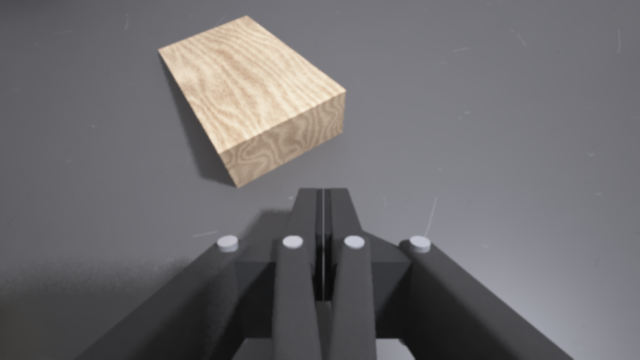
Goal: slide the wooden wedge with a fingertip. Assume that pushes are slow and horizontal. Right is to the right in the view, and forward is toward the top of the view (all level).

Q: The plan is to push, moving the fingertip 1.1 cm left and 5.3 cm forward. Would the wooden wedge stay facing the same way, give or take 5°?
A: No
